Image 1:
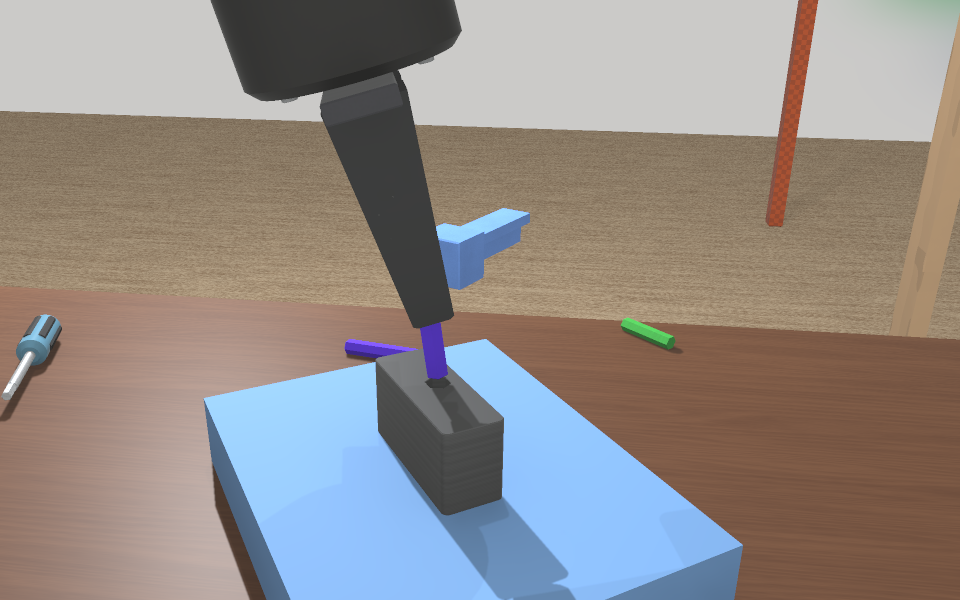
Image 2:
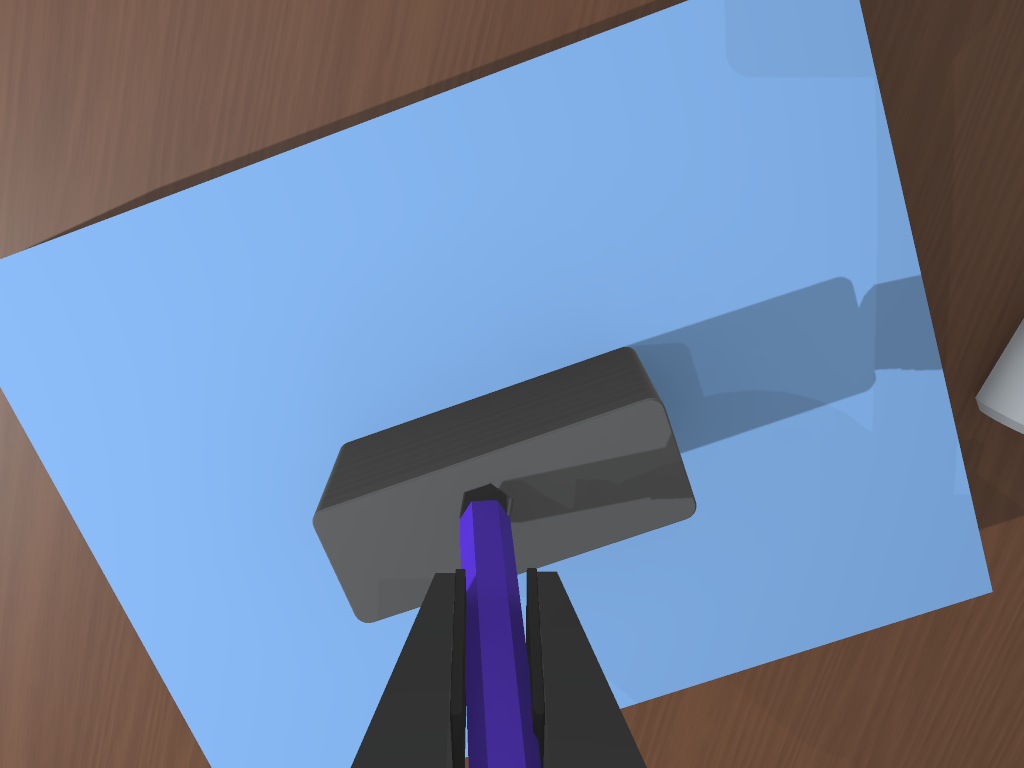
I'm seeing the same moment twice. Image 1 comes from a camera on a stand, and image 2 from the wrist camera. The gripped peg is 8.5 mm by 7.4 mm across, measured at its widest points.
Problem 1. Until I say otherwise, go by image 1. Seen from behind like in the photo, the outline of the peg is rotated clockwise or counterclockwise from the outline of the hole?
clockwise
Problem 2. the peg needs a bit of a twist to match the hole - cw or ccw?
ccw
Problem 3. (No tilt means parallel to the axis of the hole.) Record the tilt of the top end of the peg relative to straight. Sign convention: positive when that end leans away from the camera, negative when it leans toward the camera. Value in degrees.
-3.4°
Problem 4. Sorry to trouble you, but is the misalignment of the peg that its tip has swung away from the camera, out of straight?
Yes
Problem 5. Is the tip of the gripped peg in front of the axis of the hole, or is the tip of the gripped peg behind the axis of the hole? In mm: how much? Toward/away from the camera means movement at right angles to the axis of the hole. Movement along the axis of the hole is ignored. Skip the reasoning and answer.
Behind, 0.3 mm
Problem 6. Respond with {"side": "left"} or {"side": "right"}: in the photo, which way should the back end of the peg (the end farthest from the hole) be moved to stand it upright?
{"side": "right"}
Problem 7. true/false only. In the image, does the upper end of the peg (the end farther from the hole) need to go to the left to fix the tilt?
false
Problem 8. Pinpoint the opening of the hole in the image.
(438, 382)
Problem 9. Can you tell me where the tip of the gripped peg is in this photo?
(437, 374)
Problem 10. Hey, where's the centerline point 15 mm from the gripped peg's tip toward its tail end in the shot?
(432, 338)
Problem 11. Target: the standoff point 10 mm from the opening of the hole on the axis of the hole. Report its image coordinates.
(437, 357)
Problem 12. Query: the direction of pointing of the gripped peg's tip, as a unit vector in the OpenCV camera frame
[0.11, 0.89, 0.43]
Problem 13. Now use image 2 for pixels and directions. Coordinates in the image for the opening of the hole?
(486, 508)
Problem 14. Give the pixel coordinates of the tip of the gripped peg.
(484, 517)
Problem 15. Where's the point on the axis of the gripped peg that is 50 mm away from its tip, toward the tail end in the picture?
(503, 746)
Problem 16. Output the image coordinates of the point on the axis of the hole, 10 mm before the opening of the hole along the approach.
(486, 535)
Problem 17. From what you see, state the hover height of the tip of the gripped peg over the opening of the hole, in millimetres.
3.1 mm
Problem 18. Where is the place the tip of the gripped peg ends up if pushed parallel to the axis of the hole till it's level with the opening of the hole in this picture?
(484, 509)
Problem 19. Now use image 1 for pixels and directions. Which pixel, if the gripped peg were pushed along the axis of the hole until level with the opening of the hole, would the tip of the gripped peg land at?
(437, 381)
